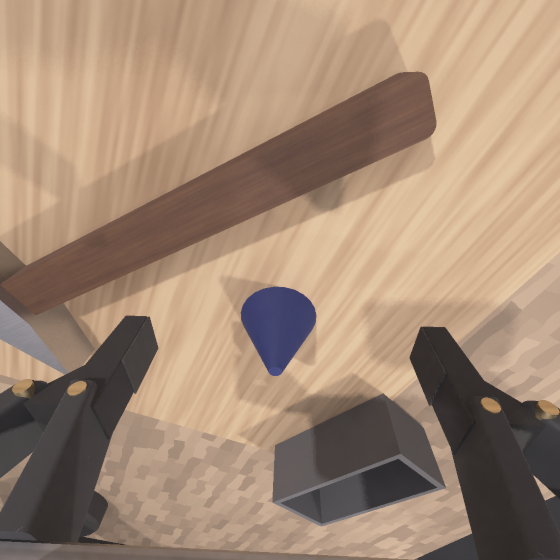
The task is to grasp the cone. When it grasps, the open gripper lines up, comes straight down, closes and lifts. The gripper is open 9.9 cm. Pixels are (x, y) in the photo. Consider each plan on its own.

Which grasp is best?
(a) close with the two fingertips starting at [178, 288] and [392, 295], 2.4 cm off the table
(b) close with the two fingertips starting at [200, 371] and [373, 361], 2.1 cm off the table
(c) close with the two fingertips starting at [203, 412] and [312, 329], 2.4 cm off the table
(c)
